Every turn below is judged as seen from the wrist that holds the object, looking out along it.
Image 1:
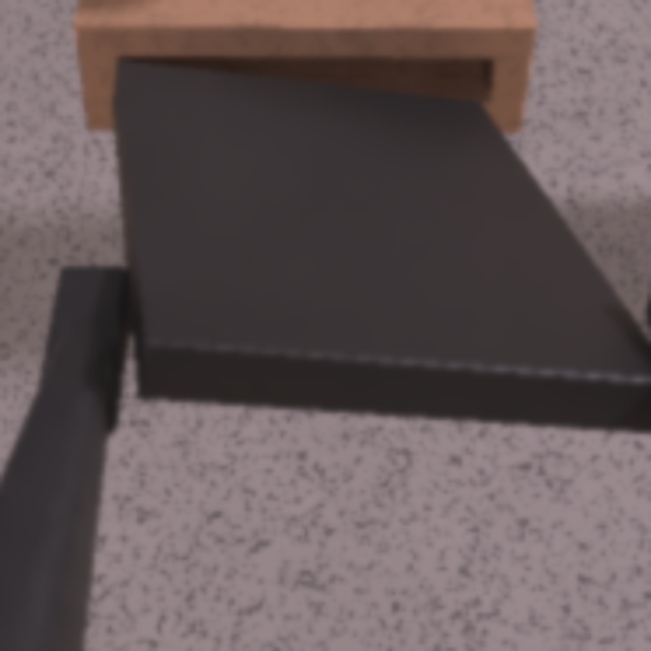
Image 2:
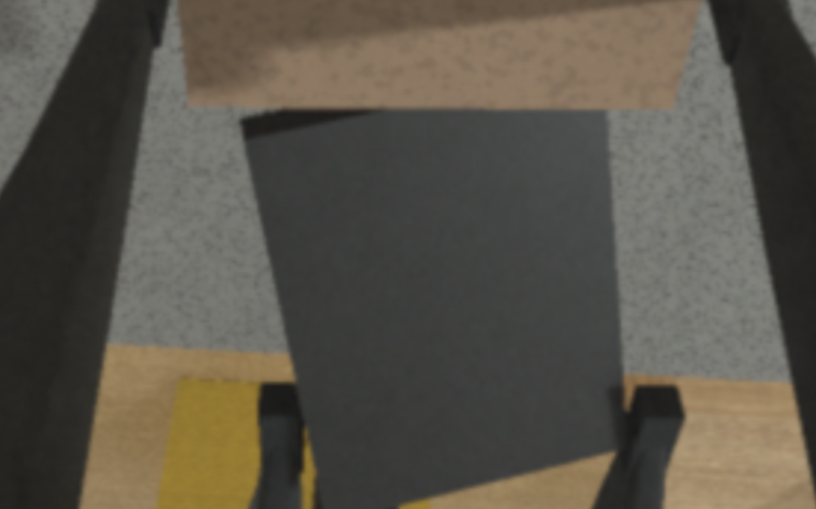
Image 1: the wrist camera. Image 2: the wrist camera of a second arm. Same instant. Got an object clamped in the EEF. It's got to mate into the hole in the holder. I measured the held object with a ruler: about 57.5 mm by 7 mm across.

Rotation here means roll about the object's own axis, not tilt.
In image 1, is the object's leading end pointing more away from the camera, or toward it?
away
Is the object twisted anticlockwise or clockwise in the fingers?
clockwise
